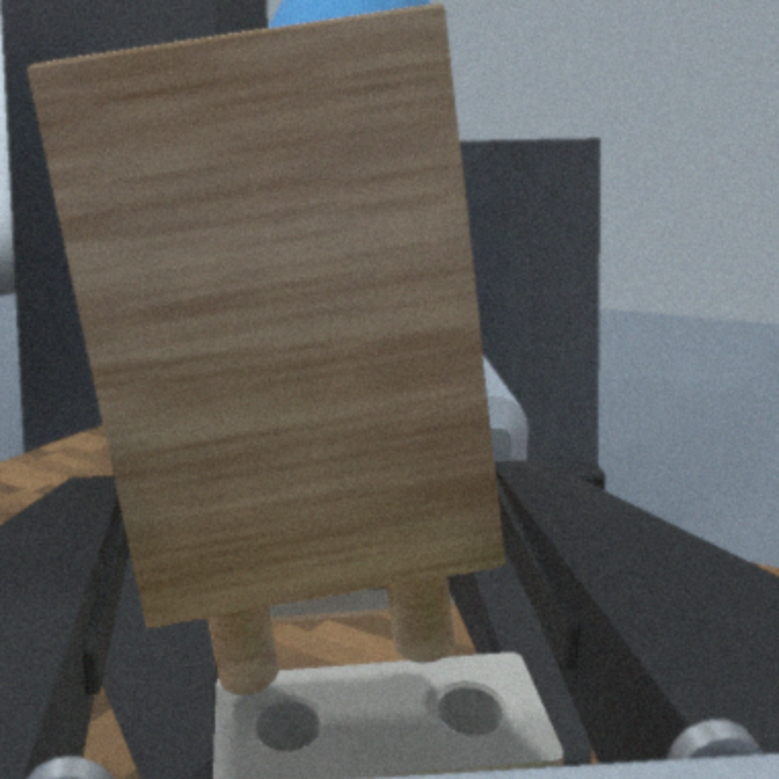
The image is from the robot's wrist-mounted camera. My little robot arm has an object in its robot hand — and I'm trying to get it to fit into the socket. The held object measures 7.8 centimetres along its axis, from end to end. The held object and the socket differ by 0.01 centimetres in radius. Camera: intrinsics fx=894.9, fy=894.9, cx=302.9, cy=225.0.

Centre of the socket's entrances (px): (379, 714)
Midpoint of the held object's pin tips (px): (337, 660)
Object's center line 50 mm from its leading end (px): (277, 282)
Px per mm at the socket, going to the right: 8.2
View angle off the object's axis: 51 degrees
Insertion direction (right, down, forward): [0.04, 0.97, 0.23]
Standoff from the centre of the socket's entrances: 4.1 mm
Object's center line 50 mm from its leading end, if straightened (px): (326, 278)
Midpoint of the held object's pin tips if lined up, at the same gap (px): (379, 685)
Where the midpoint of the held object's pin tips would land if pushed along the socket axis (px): (338, 689)
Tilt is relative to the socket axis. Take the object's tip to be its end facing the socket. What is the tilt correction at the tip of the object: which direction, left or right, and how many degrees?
Left, 6°
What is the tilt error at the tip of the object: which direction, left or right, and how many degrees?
Right, 6°
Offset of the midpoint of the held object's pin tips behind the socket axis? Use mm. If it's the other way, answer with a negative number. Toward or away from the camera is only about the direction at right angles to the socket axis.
4.2
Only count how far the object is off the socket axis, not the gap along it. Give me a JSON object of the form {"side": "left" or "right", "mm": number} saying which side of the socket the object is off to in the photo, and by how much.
{"side": "left", "mm": 5.0}
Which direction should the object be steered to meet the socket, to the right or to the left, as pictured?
It should be steered to the right.
